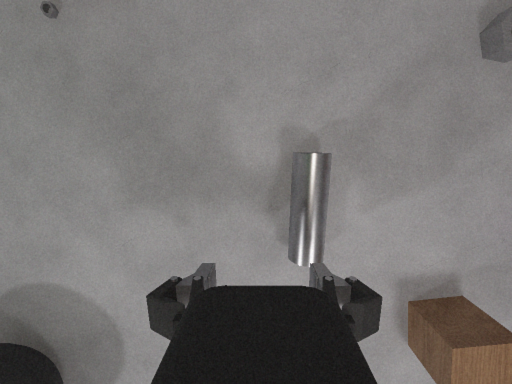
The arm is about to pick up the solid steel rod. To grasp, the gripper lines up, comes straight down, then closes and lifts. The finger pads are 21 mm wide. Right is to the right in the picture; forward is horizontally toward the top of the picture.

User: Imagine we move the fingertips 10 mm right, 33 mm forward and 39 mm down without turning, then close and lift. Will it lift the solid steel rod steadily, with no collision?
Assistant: No

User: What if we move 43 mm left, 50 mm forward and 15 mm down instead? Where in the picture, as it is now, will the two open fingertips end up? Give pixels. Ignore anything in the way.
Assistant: (162, 205) and (252, 204)

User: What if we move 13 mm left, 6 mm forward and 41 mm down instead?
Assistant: (210, 243) and (286, 243)
